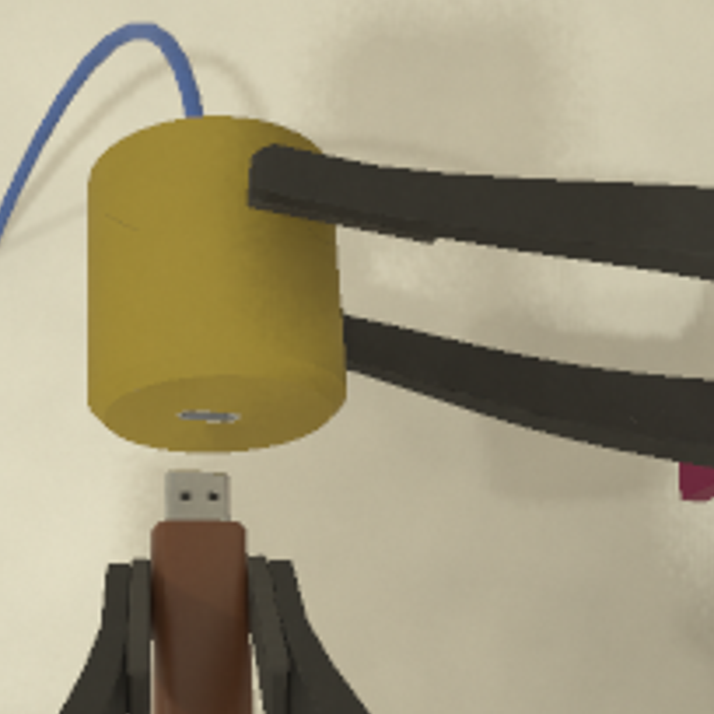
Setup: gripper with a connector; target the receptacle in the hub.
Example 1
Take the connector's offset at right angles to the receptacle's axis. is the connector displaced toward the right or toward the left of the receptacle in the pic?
toward the left
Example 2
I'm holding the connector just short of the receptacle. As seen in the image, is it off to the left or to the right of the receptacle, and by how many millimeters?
To the left, 1.9 mm
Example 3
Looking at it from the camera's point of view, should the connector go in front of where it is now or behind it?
behind
